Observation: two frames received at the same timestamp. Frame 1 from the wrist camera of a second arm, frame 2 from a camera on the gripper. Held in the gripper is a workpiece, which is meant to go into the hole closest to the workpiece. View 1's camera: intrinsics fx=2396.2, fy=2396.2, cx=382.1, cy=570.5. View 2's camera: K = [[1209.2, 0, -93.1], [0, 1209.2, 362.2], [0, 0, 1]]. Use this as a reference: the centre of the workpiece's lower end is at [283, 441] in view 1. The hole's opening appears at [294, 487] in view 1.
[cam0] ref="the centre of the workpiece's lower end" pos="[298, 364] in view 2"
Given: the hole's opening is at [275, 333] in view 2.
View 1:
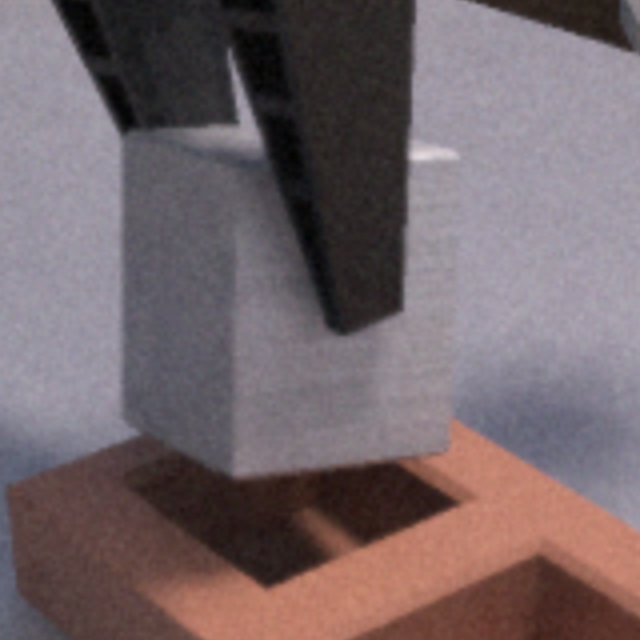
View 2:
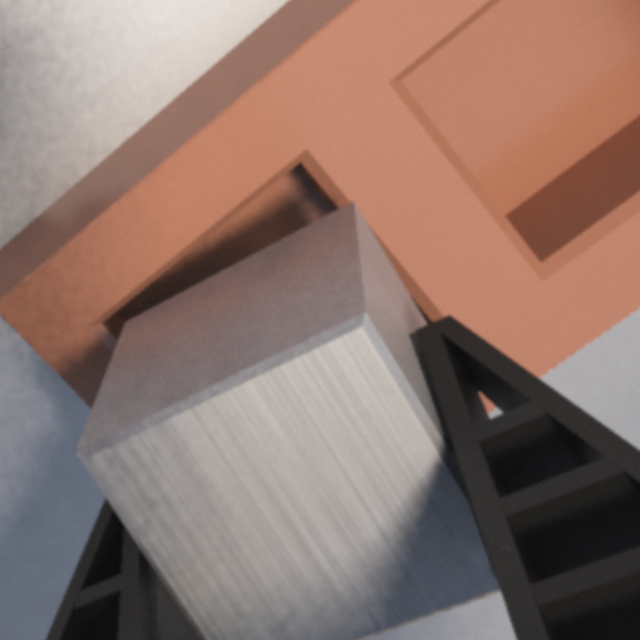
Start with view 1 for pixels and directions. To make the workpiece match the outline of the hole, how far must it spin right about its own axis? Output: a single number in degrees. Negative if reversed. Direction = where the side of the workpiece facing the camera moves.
7
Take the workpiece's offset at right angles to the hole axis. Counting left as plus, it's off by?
1.3 mm
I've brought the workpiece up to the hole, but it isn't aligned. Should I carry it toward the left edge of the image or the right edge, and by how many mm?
The right edge, 1.3 mm
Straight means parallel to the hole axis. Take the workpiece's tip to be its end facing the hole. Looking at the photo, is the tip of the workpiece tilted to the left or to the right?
To the left.
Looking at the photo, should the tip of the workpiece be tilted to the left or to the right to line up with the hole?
To the right.
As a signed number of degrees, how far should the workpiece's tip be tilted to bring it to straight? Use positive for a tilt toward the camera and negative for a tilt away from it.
-16°
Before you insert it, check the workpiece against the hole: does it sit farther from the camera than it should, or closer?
Closer
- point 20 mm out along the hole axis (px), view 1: [289, 360]
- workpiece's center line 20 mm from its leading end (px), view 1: [286, 297]
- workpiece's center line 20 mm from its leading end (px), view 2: [296, 430]
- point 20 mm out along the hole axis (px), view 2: [317, 397]
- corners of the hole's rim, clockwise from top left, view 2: [102, 327], [303, 165], [447, 338], [249, 482]
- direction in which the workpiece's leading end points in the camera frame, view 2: [0.29, -0.38, 0.87]
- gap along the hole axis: 7.9 mm
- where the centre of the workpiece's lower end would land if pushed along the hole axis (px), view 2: [282, 340]
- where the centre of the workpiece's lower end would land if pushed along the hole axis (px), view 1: [285, 491]
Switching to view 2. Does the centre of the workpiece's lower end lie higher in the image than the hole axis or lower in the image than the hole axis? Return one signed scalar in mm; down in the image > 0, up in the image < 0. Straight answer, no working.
1.1
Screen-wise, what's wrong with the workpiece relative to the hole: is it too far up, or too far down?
It's too far down on the screen.
